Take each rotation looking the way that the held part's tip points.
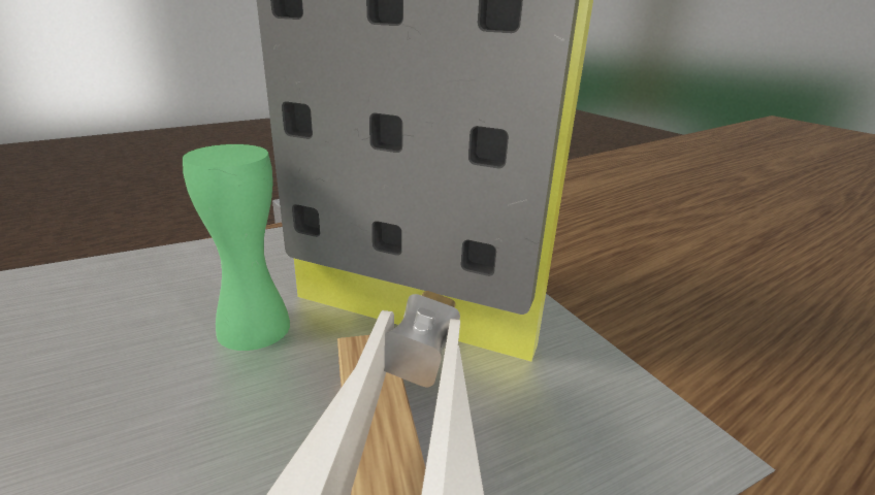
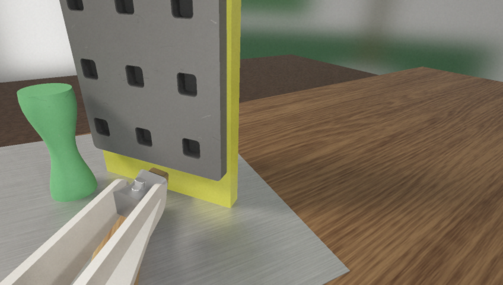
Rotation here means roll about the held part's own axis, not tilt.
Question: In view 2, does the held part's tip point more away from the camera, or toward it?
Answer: Away
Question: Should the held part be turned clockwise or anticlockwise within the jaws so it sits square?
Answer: Anticlockwise
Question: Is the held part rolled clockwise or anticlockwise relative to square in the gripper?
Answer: Clockwise
